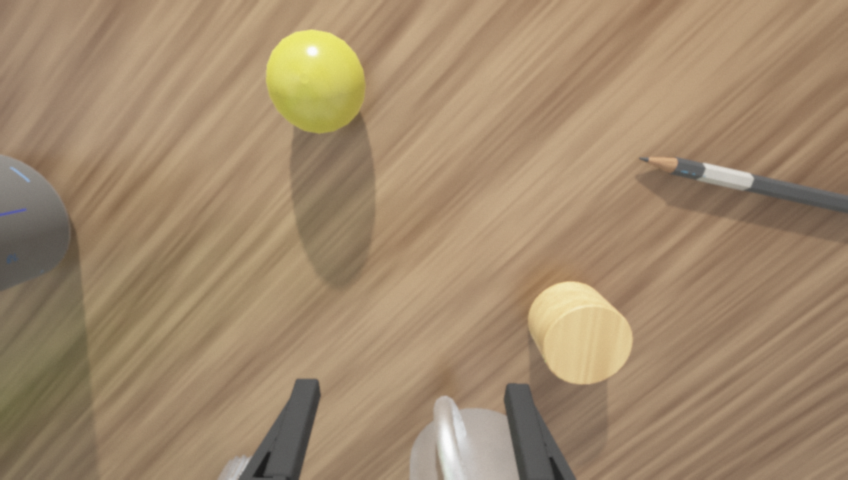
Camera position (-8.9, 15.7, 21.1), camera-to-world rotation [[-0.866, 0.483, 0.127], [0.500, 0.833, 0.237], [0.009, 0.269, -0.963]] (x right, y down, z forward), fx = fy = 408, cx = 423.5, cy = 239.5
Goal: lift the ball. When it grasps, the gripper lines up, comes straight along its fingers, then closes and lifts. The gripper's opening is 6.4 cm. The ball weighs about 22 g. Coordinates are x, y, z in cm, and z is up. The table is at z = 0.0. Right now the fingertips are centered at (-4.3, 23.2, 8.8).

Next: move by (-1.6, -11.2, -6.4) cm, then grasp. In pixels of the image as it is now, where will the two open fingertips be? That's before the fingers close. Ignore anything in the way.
(240, 81) and (390, 86)

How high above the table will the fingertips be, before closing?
2.4 cm

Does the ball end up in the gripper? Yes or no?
Yes
